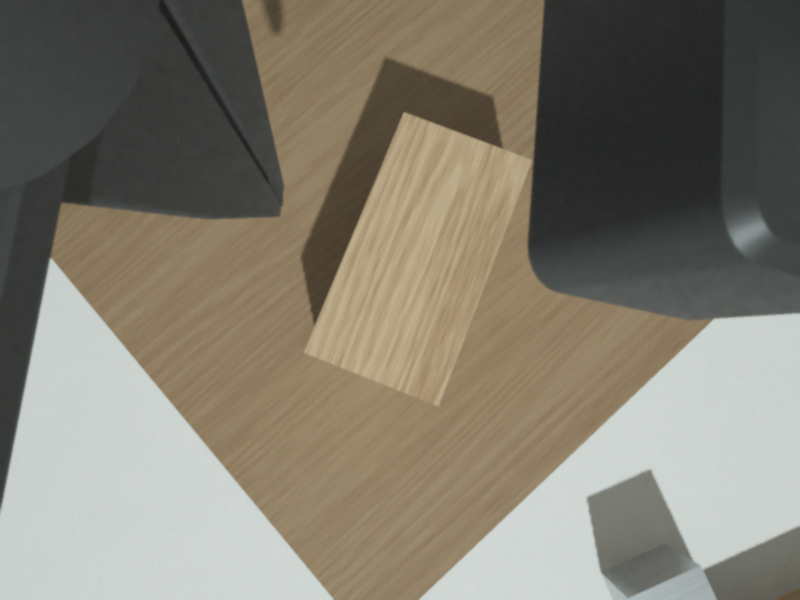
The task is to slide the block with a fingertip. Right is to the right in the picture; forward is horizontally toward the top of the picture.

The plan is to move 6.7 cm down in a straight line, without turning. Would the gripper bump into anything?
No
